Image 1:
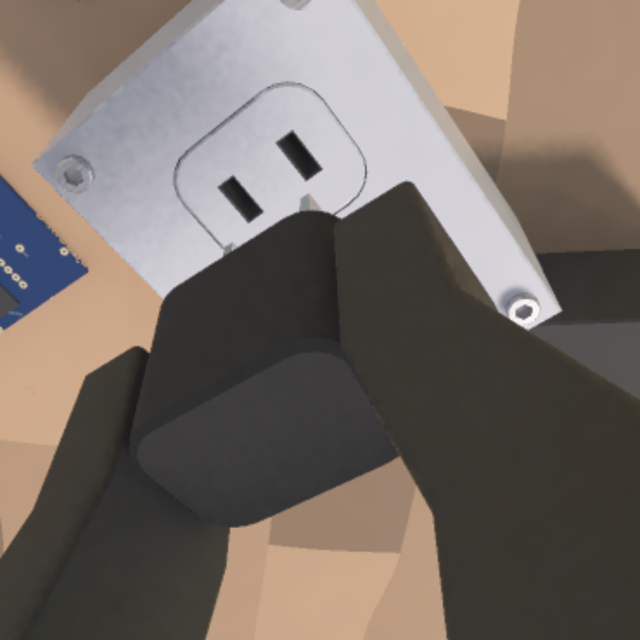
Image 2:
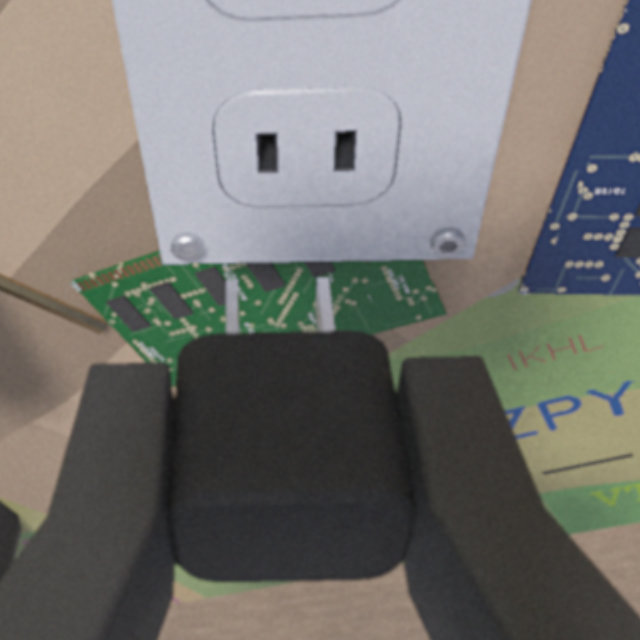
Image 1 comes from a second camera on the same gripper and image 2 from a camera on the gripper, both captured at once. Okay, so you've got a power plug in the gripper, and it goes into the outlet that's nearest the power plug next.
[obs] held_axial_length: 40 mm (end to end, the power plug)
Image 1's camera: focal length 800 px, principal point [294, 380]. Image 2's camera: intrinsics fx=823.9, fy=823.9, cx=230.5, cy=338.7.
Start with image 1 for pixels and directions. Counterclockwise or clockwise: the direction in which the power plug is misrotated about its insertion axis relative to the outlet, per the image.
clockwise
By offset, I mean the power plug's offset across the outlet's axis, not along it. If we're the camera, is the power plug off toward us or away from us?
toward us
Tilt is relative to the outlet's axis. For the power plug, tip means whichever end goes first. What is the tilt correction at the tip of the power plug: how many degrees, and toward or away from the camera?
5° away from the camera
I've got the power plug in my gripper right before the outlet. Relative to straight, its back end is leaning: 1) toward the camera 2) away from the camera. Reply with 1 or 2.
2
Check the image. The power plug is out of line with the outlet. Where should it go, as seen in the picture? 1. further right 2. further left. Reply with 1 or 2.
2
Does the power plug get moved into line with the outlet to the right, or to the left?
left
